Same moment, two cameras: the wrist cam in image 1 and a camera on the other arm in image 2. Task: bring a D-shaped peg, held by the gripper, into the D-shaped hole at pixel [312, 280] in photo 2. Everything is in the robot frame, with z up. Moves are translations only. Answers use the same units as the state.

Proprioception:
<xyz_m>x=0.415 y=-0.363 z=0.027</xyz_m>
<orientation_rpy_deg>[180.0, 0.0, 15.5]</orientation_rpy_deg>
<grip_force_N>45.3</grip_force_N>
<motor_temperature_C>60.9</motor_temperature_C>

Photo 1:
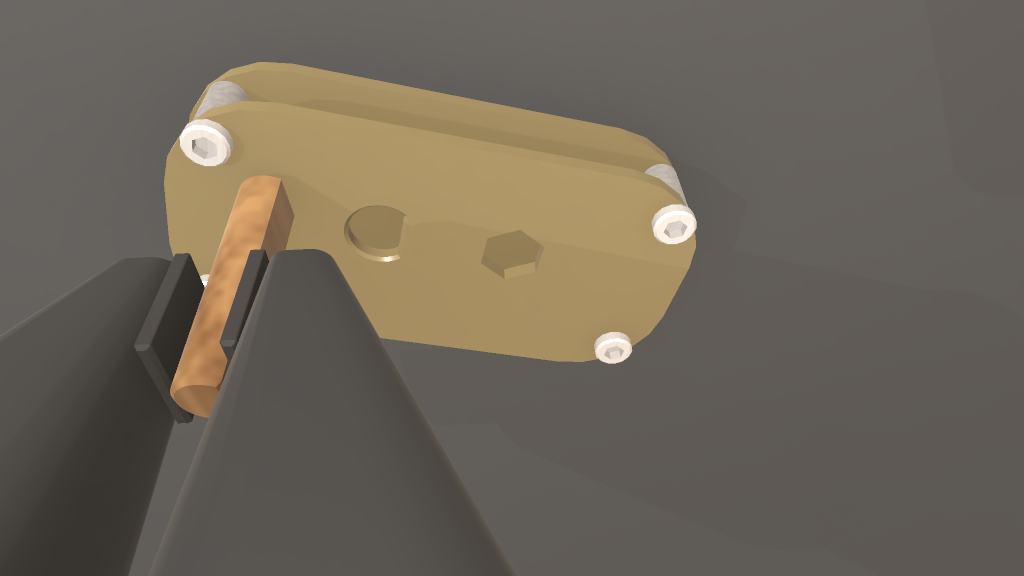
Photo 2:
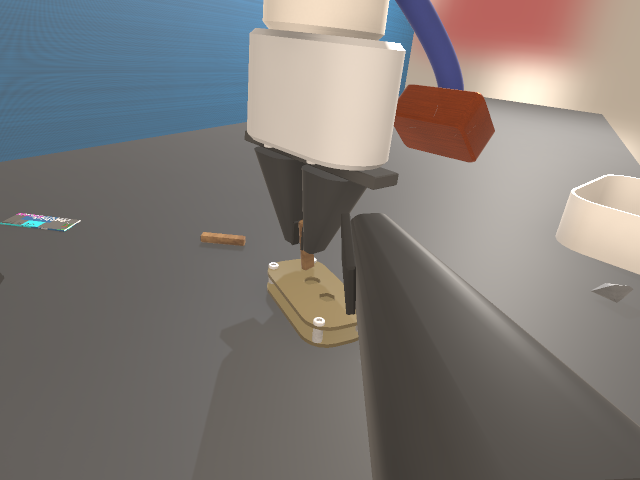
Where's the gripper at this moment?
x=0.415 y=-0.363 z=0.027

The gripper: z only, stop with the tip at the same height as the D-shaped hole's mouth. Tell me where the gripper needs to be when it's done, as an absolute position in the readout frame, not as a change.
x=0.415 y=-0.363 z=0.026

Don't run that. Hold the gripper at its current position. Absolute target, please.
x=0.415 y=-0.363 z=0.027
